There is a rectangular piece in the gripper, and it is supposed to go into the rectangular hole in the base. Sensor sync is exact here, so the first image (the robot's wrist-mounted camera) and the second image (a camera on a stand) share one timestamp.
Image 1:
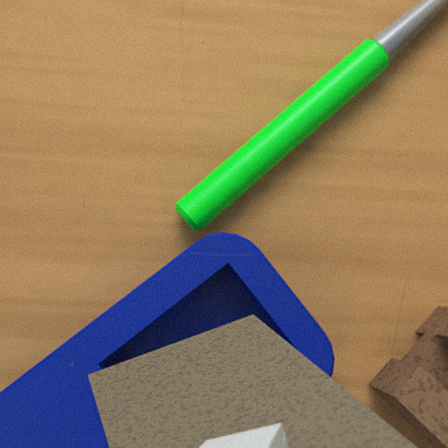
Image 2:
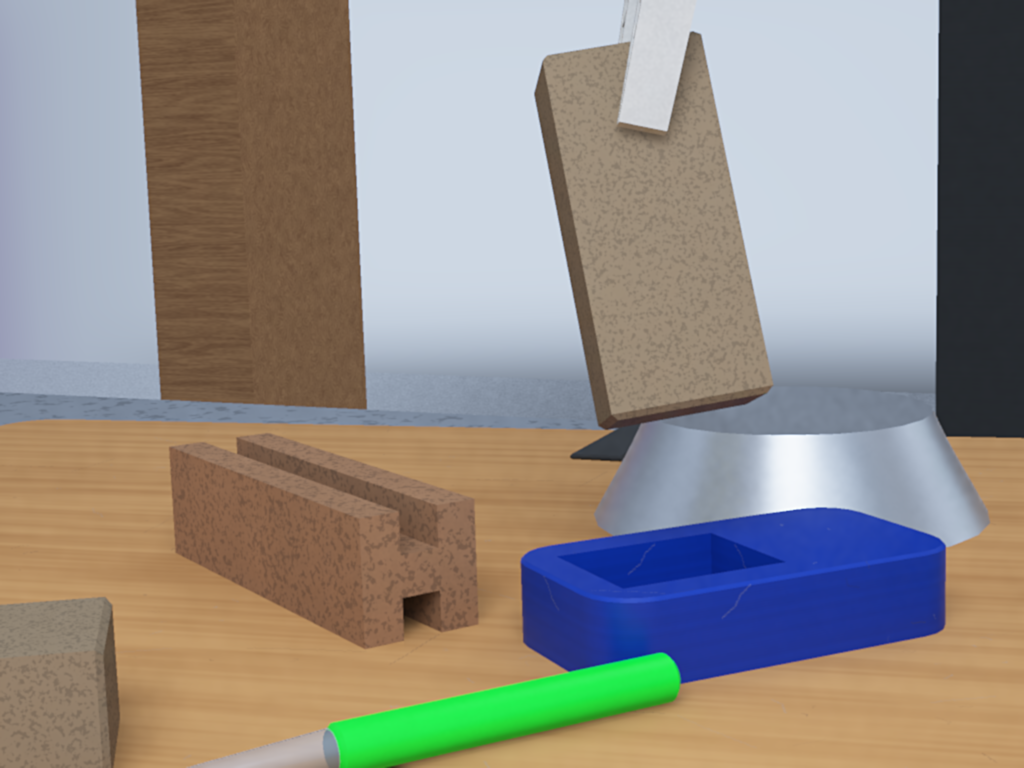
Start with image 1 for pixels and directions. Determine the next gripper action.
Tilt the rectangular piece's rear end 12° to the left and 12° toward the top of the picture, pivoting on its leading end. Roll it 20° anticlockwise, as seen from its rear end. Shift the rectangular piece 3 mm to the right and 5 mm toward the top of the picture. Then push it straight in.
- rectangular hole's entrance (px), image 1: [202, 360]
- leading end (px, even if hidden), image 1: [189, 398]
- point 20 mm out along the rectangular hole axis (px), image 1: [203, 367]
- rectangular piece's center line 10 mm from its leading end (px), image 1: [201, 416]
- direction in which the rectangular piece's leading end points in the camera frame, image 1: [-0.35, -0.12, 0.93]
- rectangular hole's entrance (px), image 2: [669, 559]
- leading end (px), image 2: [684, 412]
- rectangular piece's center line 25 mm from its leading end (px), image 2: [659, 286]
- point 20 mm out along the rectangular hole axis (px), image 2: [667, 457]
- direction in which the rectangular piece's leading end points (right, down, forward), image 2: [0.18, 0.98, -0.10]
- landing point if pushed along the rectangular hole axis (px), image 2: [686, 553]
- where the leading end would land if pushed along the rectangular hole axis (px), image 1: [190, 383]

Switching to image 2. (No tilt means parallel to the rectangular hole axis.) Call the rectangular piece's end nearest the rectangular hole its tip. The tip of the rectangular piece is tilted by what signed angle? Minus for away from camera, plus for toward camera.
+14°
